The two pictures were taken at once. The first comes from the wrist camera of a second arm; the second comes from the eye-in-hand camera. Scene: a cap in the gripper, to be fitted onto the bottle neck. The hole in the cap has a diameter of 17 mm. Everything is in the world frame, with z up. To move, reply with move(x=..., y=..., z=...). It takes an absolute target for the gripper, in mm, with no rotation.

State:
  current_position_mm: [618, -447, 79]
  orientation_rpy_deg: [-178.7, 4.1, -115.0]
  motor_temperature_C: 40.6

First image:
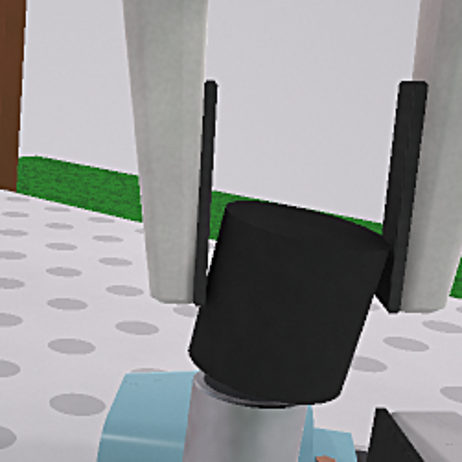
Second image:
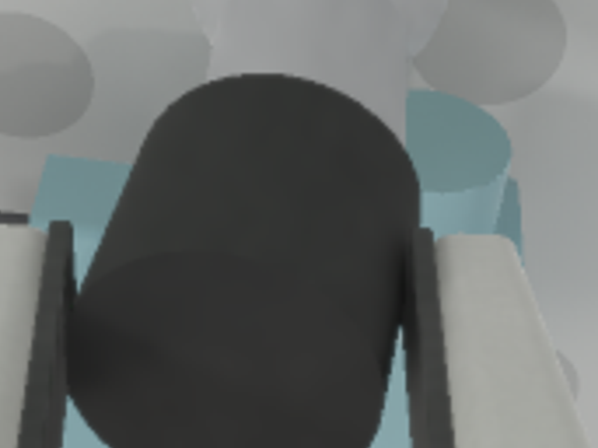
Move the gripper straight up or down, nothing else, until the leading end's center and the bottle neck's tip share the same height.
move(x=618, y=-447, z=76)

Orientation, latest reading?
[-178.7, 4.1, -115.0]
